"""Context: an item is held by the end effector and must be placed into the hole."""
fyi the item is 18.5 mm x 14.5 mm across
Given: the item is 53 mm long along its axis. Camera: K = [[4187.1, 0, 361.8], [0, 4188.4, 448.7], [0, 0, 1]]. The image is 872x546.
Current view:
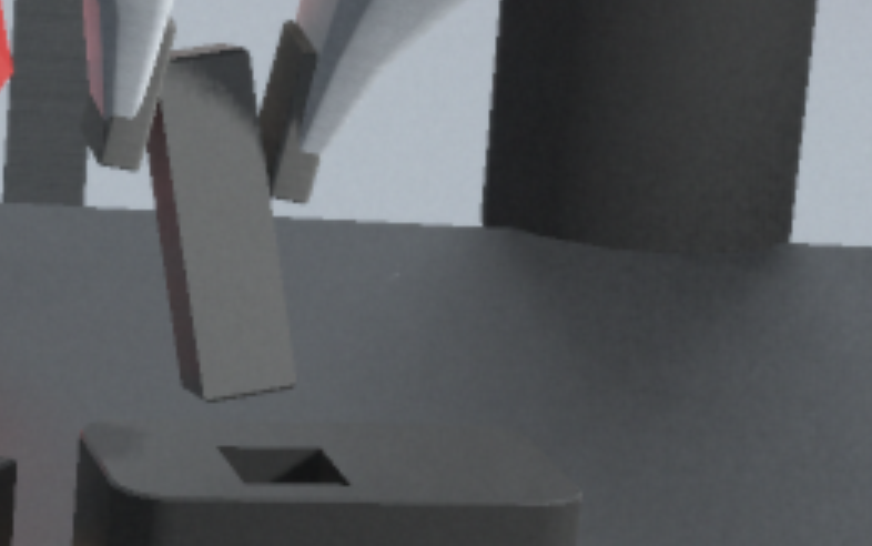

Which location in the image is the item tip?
(239, 389)
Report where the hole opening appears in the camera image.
(283, 465)
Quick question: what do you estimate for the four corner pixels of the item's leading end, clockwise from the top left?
(187, 390), (268, 376), (291, 389), (209, 403)
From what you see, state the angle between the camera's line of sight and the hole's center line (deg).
75
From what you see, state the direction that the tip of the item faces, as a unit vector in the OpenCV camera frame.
[0.14, 0.98, 0.16]
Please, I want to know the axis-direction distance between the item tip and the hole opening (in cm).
1.2
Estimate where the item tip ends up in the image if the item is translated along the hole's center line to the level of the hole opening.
(233, 464)
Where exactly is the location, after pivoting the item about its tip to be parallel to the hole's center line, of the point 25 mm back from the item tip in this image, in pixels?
(251, 231)
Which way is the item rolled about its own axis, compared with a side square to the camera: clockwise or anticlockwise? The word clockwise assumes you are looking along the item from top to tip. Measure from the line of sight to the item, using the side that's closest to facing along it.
Anticlockwise
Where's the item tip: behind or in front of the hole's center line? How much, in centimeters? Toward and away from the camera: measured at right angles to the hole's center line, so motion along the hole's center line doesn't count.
0.2 cm in front
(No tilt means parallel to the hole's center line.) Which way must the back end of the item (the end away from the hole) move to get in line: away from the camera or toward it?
Toward it
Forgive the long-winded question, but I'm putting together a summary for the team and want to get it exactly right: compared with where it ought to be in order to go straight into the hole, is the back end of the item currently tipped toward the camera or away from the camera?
Away
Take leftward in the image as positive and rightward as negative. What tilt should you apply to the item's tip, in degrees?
13°
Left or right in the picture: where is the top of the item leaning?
Left
